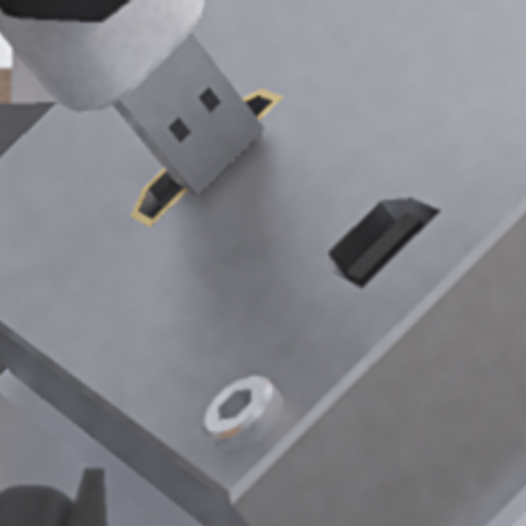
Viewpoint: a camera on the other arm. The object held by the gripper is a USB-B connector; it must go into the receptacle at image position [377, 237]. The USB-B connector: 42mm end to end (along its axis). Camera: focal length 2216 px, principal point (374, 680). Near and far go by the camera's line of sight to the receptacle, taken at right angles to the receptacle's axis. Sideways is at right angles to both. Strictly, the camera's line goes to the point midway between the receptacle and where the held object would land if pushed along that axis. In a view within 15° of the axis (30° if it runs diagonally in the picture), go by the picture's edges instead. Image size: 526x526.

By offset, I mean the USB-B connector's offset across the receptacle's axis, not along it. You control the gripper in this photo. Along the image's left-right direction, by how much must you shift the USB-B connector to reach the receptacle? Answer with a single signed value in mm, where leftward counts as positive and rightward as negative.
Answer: -6.2 mm

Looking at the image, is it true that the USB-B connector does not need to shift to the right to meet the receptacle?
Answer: No

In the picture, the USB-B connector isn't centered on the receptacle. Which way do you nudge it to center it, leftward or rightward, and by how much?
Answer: Rightward, 6.2 mm

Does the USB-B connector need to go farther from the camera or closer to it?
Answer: Closer to the camera, by 28.6 mm.

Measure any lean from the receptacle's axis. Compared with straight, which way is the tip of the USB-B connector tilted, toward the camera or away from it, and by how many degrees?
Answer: Away from the camera, 4°

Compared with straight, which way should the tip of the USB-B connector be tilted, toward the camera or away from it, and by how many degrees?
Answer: Toward the camera, 4°

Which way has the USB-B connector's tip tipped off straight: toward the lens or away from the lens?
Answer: Away from the lens, by 4°.
